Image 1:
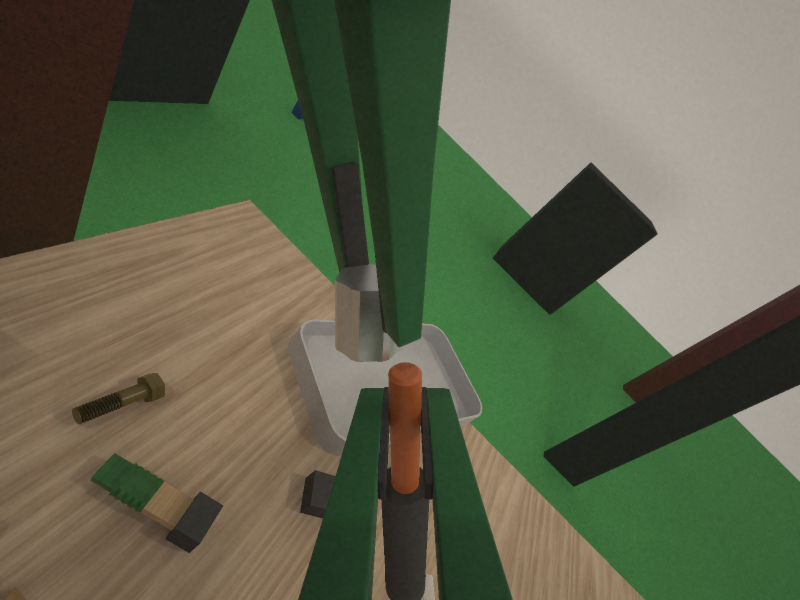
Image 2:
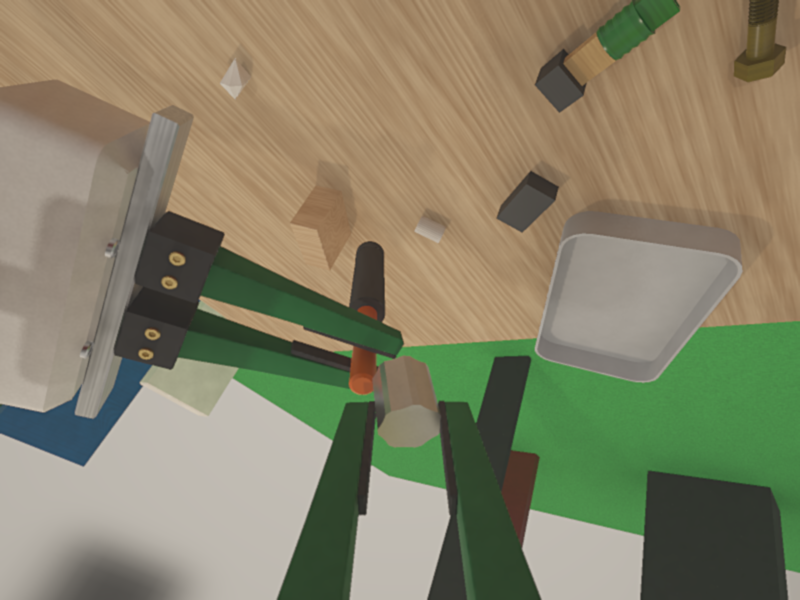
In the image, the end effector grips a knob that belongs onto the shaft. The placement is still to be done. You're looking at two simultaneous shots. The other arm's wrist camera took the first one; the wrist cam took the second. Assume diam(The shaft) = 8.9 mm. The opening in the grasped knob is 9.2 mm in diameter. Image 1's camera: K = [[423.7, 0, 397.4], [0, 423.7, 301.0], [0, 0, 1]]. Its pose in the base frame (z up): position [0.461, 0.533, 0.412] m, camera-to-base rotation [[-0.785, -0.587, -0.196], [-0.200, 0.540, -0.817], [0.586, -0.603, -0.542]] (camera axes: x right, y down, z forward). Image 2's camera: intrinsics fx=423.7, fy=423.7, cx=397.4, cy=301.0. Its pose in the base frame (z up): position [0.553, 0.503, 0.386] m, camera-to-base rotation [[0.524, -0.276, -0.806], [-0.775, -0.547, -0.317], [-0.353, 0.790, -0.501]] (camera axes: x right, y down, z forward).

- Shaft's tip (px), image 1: (405,371)
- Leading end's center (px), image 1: (368,344)
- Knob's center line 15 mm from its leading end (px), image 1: (370,295)
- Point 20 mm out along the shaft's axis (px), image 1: (405,307)
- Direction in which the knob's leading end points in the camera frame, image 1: [-0.06, 0.90, 0.43]
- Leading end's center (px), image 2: (401,376)
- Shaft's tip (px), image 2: (362,386)
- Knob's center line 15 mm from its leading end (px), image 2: (407,413)
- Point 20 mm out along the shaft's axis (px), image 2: (359,430)
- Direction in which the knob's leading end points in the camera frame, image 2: [-0.12, -0.57, 0.81]
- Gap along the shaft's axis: 1.5 mm
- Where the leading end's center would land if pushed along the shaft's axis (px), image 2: (400,373)
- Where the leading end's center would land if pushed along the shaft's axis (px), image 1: (369,349)

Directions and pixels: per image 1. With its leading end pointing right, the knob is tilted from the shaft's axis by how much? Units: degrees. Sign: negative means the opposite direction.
-5

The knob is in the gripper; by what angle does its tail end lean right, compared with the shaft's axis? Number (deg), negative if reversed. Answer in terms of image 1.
+5

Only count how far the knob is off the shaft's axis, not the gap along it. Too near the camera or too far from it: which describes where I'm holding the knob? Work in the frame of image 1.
Too far from it.

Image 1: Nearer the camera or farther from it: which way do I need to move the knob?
Nearer the camera.

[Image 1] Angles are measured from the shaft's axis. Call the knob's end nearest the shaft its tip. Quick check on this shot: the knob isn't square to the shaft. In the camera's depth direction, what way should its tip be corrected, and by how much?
Away from the camera, 8°

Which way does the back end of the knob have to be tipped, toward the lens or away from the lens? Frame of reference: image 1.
Toward the lens

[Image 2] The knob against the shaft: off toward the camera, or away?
toward the camera
